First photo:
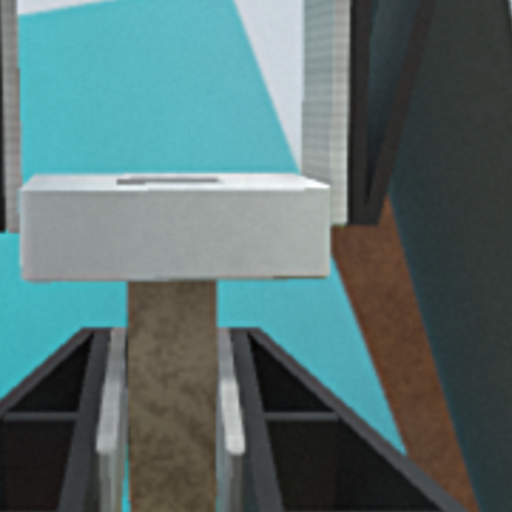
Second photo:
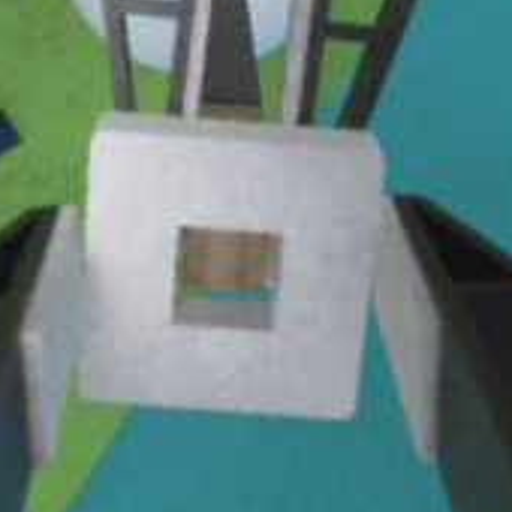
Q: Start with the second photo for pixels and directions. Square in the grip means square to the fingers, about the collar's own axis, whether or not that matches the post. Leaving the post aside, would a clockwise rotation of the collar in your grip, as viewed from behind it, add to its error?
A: Yes
